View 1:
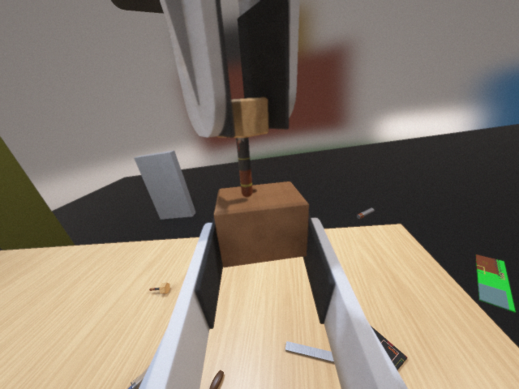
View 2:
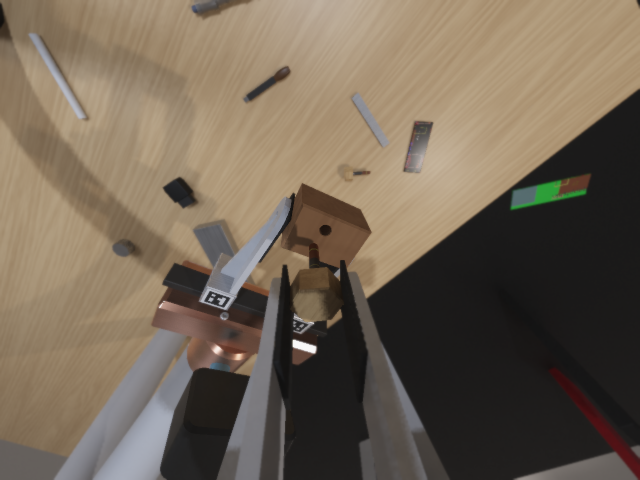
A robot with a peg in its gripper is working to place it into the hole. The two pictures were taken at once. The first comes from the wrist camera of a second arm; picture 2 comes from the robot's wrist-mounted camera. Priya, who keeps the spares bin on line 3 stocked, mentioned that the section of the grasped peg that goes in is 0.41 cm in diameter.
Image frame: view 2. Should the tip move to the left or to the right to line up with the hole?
right
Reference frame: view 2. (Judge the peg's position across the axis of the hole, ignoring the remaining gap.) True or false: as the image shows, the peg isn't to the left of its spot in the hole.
False
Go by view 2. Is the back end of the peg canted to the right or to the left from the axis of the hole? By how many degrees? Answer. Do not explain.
1° left
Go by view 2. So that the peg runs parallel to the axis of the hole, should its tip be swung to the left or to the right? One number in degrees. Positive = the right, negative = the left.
-1
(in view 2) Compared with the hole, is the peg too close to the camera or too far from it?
Too far
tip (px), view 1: [247, 196]
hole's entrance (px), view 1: [250, 190]
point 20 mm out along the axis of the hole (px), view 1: [246, 141]
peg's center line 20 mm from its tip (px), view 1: [242, 142]
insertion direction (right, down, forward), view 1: [0.06, 0.91, 0.40]
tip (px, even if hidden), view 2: [313, 245]
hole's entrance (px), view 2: [325, 230]
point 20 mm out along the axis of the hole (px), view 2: [330, 259]
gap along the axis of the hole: 1.1 mm
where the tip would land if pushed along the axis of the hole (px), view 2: [313, 243]
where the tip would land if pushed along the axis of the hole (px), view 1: [247, 199]
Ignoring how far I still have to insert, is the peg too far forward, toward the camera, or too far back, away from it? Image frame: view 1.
It's too far forward.
